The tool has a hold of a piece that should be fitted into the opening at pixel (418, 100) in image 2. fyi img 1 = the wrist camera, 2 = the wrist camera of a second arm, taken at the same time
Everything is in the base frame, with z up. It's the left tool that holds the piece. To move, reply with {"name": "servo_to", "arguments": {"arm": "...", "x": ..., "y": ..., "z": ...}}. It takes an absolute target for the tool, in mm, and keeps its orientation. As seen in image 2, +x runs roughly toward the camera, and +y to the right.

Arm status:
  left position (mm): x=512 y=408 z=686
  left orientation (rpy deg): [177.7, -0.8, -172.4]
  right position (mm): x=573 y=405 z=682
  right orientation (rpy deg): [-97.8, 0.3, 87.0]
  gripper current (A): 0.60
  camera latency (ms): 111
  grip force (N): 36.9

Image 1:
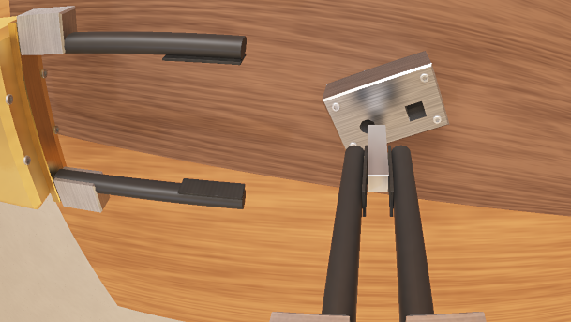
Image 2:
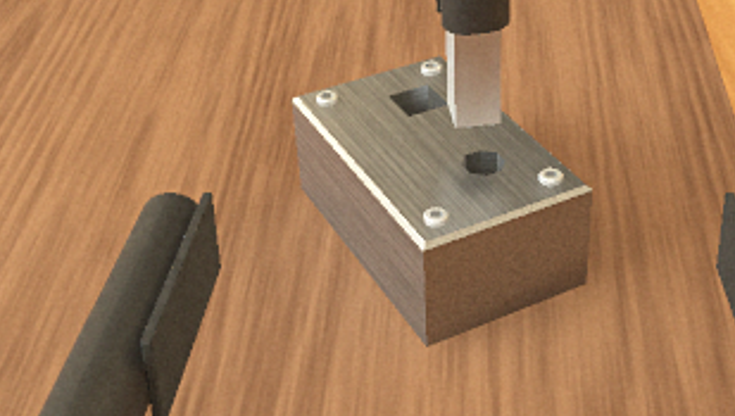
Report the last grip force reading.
36.9 N
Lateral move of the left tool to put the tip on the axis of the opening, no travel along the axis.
{"name": "servo_to", "arguments": {"arm": "left", "x": 494, "y": 398, "z": 686}}
